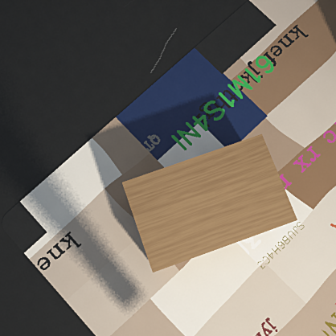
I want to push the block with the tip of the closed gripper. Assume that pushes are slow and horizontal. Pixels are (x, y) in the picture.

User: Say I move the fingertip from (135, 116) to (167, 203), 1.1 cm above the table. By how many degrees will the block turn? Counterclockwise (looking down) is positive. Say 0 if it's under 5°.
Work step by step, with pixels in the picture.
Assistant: In the picture, it goes mostly down.
The center of mass is at (205, 204).
The push's line passes left of the center of mass.
Pushing down, left of the center of mass, turns it counterclockwise.
Answer: 25
